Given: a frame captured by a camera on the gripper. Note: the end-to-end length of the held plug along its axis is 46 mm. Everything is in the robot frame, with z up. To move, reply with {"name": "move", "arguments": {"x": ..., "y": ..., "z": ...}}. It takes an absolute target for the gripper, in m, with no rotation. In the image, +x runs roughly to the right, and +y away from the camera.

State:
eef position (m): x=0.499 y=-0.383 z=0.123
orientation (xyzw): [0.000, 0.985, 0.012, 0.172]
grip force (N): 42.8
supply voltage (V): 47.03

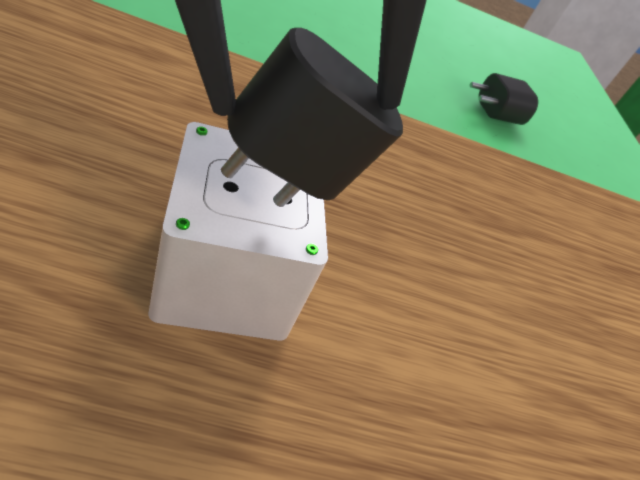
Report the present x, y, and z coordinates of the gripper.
x=0.499 y=-0.383 z=0.123
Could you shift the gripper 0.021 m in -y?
{"name": "move", "arguments": {"x": 0.499, "y": -0.404, "z": 0.123}}
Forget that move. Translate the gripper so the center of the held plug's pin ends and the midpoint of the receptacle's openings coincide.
{"name": "move", "arguments": {"x": 0.503, "y": -0.371, "z": 0.111}}
